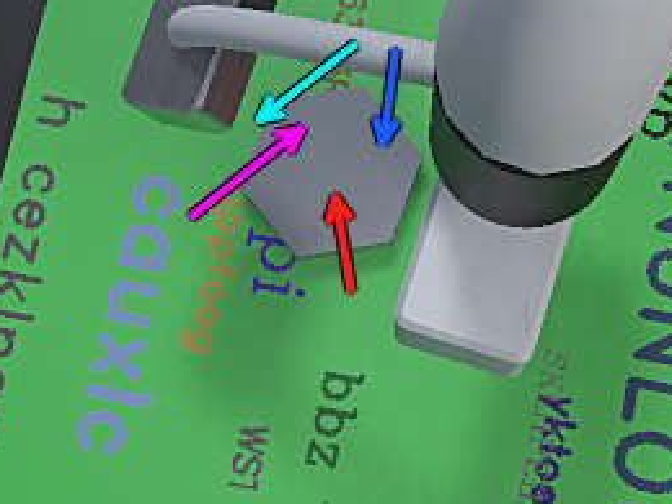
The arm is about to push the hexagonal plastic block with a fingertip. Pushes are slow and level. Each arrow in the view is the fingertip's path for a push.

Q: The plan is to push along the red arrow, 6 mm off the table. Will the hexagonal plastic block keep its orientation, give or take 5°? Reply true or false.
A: true
